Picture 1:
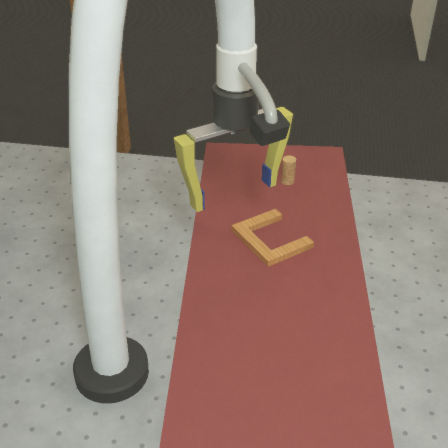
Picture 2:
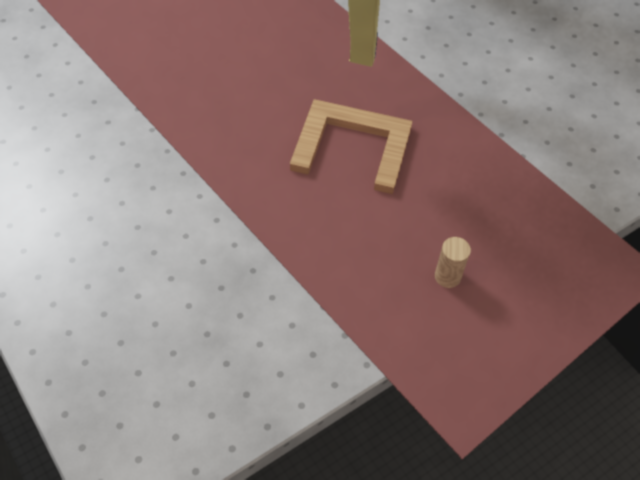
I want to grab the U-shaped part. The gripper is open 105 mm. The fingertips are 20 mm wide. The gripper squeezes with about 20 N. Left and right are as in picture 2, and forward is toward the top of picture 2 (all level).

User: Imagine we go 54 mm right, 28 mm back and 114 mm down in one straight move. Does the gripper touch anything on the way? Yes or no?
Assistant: Yes
